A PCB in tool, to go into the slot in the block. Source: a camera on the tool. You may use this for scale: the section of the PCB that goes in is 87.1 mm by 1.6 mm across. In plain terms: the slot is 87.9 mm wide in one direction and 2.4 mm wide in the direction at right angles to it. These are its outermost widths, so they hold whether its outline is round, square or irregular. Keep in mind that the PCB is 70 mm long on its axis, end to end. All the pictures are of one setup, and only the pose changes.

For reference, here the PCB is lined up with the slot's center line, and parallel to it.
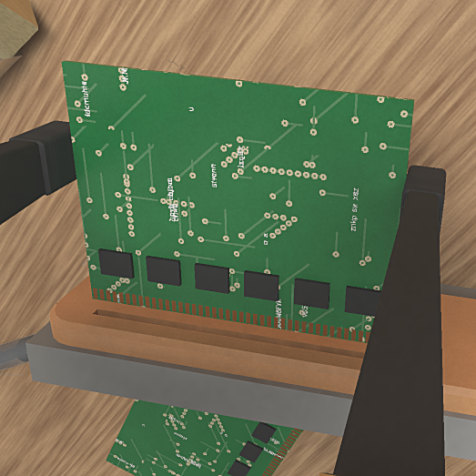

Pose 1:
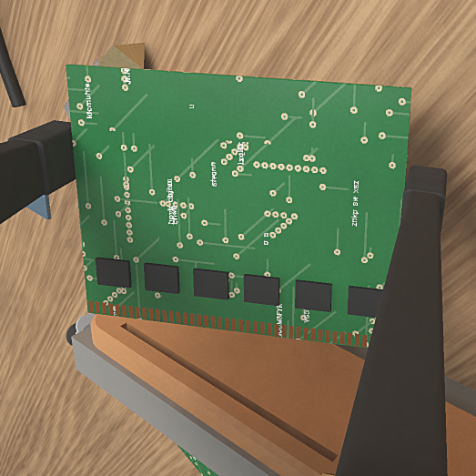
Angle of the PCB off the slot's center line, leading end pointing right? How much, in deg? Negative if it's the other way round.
0

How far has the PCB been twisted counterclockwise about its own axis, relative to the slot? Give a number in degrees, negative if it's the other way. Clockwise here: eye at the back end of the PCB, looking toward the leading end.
23

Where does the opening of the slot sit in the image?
(215, 382)

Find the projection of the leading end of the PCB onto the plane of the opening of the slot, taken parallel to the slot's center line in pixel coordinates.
(237, 396)

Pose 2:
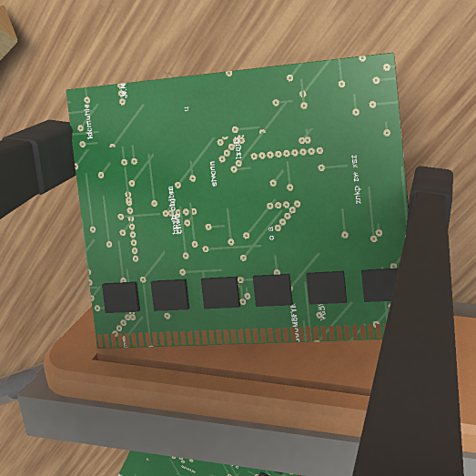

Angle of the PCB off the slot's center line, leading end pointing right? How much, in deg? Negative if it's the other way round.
4

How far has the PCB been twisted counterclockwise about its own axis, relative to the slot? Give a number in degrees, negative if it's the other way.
-2

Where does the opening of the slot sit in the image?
(255, 377)

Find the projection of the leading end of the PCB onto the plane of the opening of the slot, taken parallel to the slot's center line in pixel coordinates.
(252, 368)

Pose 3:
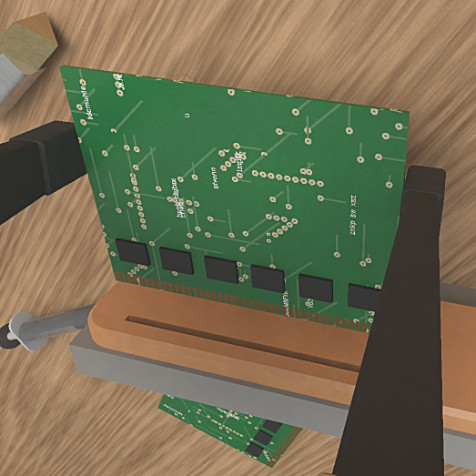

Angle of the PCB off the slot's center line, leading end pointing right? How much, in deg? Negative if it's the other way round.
0

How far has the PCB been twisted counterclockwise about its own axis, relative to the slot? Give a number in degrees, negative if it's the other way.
0

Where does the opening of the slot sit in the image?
(252, 345)

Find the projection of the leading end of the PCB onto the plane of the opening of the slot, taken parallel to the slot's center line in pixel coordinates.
(252, 345)

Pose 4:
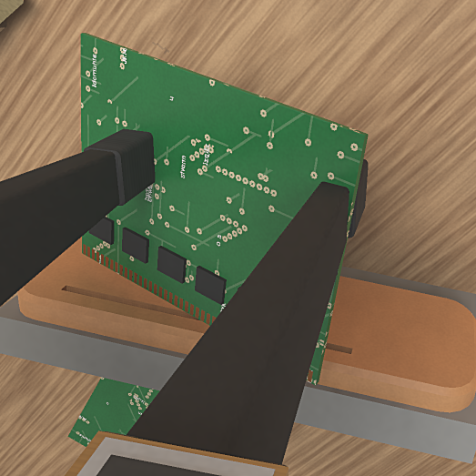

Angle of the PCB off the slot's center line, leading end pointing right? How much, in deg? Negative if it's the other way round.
-3

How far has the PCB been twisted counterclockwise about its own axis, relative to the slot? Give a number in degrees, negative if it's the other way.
-18

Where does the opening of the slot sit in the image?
(204, 318)

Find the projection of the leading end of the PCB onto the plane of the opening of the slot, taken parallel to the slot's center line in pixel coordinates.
(189, 319)

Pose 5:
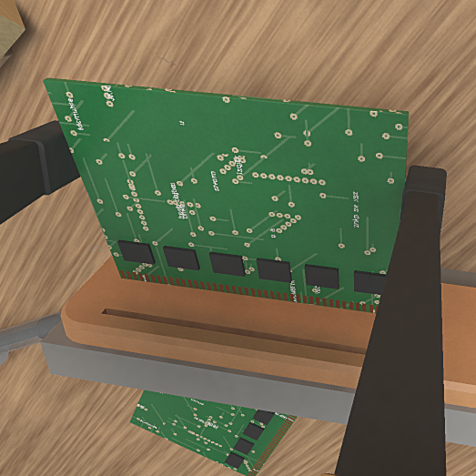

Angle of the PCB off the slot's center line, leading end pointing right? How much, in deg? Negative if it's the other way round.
4

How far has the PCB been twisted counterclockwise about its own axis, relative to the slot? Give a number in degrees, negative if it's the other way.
0

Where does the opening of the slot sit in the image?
(240, 331)

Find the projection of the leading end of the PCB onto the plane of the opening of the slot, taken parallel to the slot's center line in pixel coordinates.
(257, 315)

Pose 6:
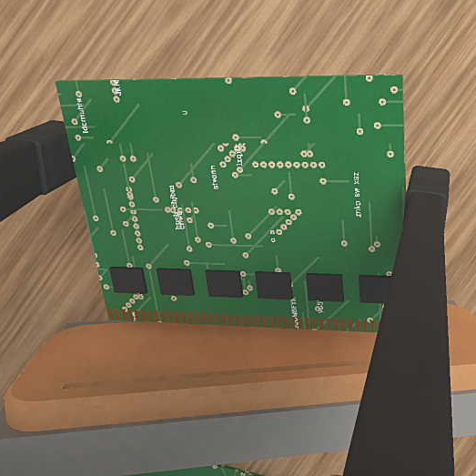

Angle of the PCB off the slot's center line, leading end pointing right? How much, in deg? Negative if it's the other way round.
6

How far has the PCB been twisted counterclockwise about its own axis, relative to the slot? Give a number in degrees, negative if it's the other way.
-19

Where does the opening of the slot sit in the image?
(236, 372)

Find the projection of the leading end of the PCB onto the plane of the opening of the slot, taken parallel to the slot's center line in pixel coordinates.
(254, 369)

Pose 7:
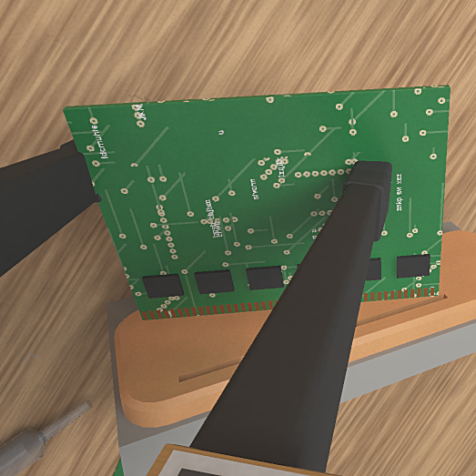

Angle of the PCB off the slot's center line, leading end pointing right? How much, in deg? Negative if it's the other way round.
5

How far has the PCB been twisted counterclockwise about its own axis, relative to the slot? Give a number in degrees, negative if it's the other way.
-22

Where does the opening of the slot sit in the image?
(328, 332)

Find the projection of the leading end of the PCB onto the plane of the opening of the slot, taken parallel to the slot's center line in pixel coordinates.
(293, 334)
